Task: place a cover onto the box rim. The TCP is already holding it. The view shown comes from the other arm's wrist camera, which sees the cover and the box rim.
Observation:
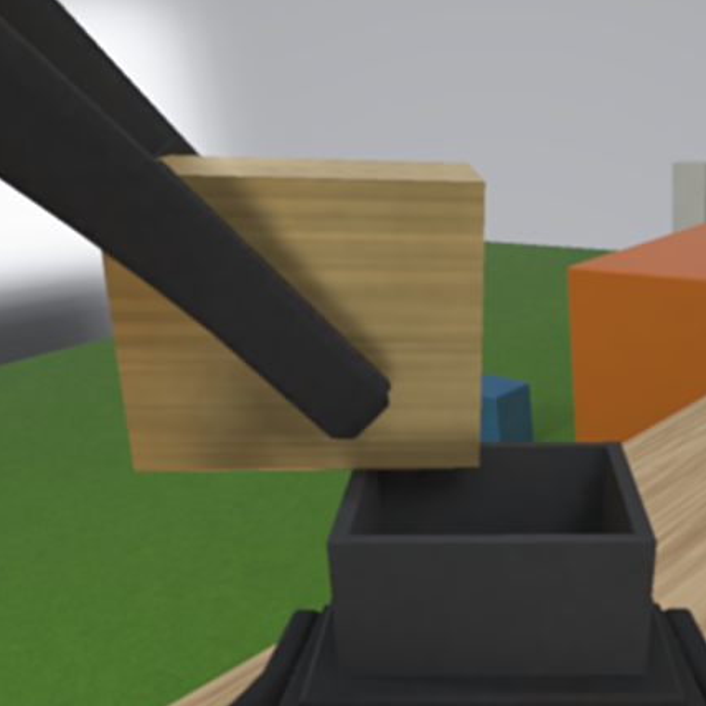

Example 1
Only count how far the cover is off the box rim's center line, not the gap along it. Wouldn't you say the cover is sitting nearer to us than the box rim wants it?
No
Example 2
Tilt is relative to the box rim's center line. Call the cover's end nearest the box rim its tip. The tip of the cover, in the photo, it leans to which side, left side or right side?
left
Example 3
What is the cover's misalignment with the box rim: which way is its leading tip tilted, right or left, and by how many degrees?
Left, 2 degrees
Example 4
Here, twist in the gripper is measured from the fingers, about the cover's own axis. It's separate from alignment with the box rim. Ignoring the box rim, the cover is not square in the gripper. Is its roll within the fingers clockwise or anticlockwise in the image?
Clockwise
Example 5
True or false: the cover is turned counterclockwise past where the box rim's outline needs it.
True
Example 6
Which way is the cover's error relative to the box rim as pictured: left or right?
Left
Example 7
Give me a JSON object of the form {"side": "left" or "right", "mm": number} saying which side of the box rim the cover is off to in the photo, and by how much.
{"side": "left", "mm": 20}
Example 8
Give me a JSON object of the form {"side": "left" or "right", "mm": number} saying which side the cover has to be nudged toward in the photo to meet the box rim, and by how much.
{"side": "right", "mm": 20}
